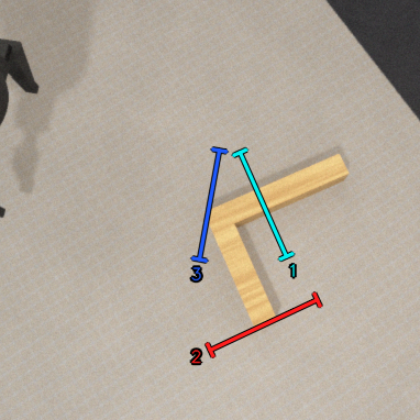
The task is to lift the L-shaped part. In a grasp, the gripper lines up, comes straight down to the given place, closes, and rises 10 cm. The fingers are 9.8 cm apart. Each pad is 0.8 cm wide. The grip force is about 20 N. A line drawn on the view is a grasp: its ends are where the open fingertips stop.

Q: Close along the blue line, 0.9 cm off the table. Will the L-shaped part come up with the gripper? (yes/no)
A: no
